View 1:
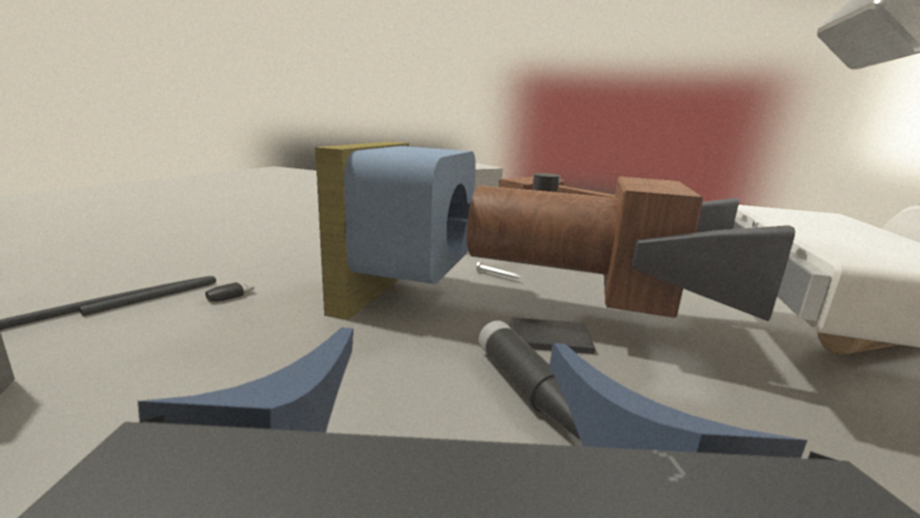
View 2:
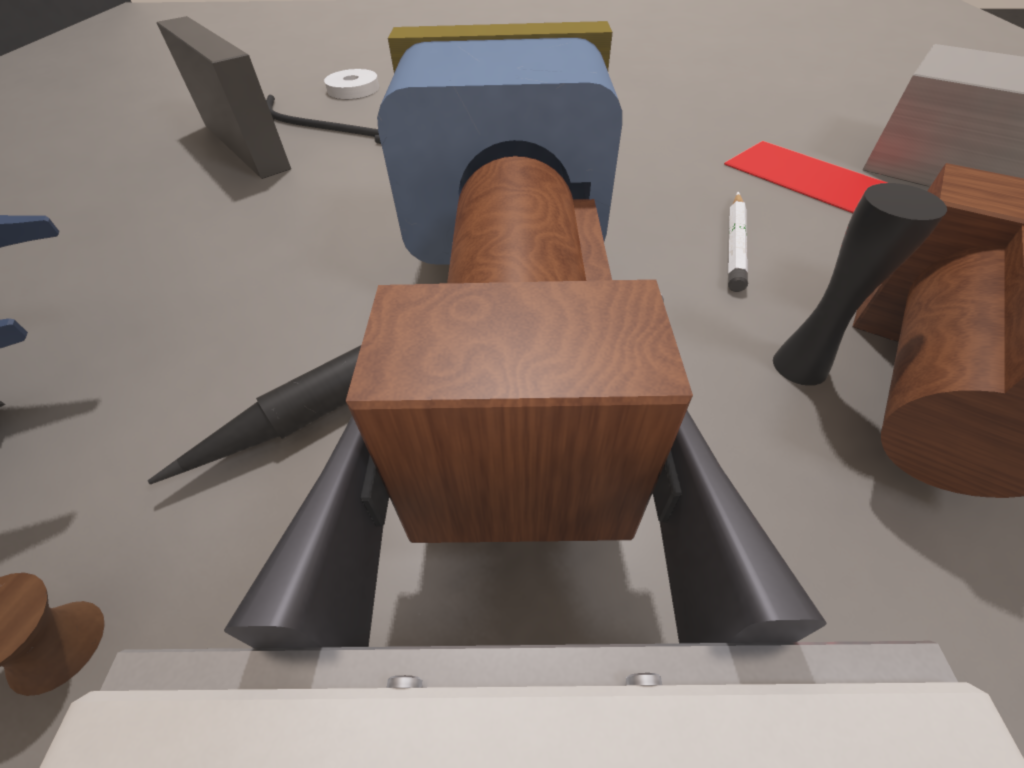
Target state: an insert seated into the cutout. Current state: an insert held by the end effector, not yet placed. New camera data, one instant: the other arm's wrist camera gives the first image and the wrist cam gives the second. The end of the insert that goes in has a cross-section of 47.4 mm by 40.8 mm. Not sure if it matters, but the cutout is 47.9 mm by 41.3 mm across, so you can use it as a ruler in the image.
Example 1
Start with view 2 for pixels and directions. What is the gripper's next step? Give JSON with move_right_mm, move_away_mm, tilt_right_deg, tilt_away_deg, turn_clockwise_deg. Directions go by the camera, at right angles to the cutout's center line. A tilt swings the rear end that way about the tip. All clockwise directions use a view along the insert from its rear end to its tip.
{"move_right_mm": 0.0, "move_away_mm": -0.1, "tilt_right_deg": 0, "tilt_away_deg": 0, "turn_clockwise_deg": 0}
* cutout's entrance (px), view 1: (457, 219)
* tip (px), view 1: (476, 221)
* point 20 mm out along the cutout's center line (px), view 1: (491, 223)
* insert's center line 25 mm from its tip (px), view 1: (520, 226)
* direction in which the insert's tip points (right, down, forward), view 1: [-0.96, -0.13, 0.26]
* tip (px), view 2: (515, 215)
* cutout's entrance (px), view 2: (515, 198)
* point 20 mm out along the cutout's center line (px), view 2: (515, 228)
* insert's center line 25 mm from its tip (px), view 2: (516, 257)
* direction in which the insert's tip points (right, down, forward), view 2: [0.00, -0.76, 0.65]
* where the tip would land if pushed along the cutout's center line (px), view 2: (515, 198)
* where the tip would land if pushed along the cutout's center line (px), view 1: (457, 219)
